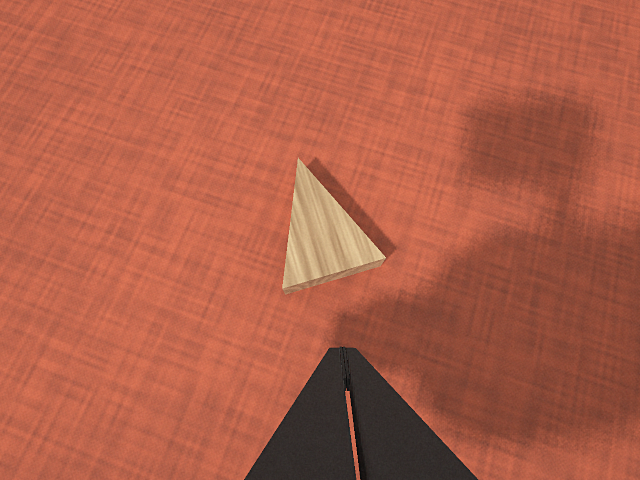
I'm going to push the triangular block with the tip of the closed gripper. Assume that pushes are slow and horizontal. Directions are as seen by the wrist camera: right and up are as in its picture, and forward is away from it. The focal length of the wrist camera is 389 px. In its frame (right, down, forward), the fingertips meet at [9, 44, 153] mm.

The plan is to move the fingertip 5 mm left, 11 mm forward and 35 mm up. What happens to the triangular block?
It slides along with almost no turn.
